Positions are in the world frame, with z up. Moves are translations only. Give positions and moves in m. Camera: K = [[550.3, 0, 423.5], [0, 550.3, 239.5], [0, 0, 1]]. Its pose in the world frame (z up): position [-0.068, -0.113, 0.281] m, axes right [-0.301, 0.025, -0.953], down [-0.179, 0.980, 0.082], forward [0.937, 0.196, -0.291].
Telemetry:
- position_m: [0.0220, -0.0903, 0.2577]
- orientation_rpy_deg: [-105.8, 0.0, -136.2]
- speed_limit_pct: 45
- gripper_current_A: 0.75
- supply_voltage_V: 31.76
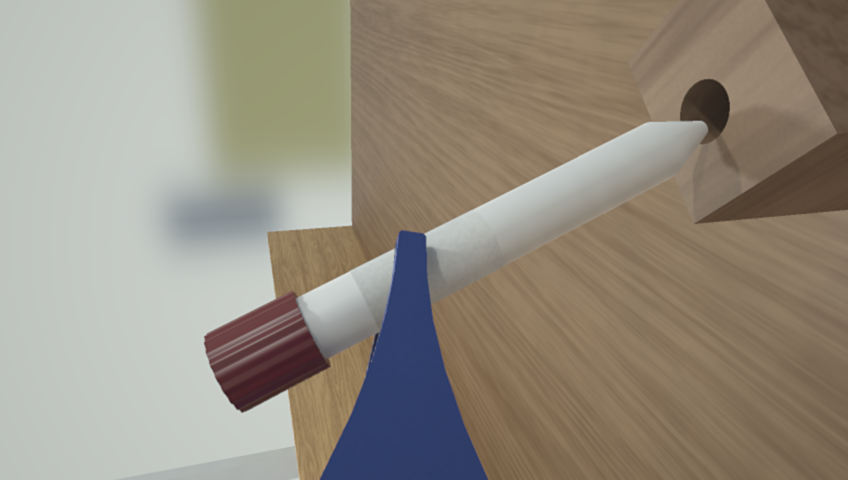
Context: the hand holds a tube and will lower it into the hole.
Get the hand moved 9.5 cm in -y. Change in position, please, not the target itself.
[0.0000, -0.0950, 0.0000]
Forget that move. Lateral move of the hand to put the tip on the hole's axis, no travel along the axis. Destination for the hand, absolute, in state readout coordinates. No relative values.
[0.0242, -0.0933, 0.2577]
